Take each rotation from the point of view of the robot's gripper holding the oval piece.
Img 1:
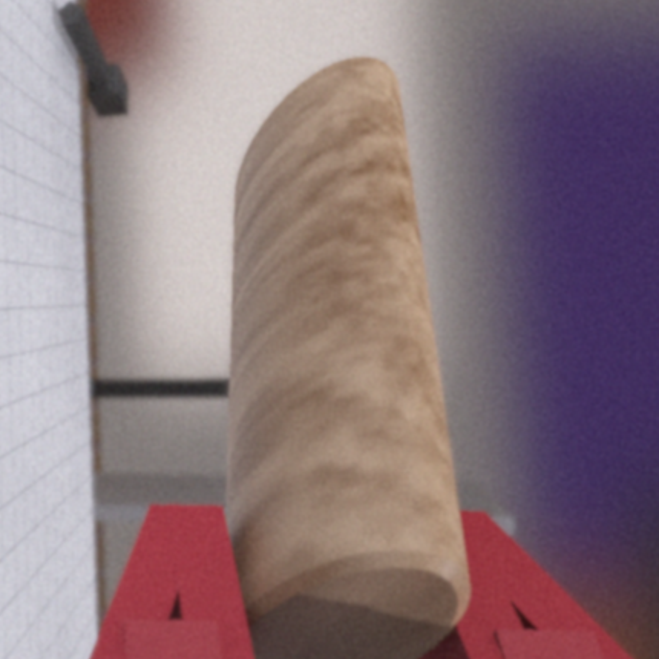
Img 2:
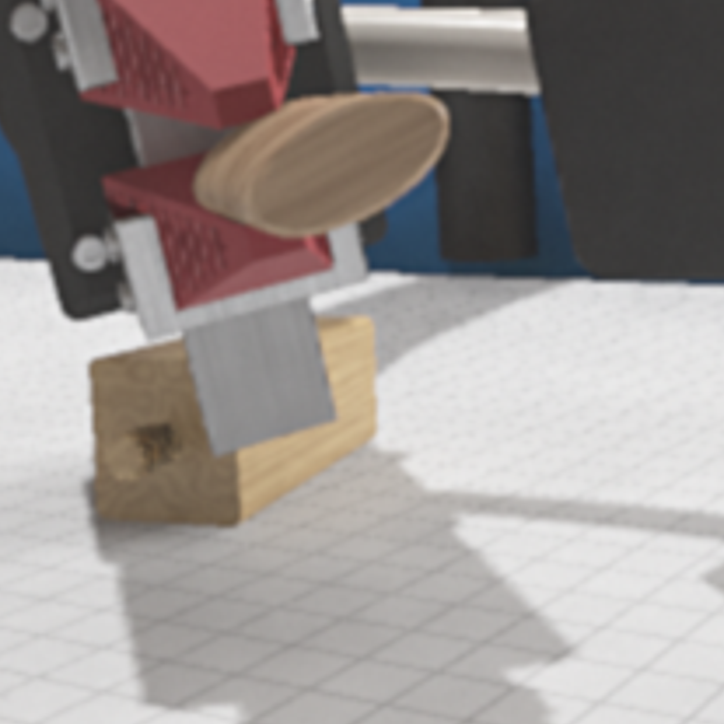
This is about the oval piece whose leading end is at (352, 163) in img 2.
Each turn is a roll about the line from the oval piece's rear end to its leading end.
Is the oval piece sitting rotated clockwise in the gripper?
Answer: yes
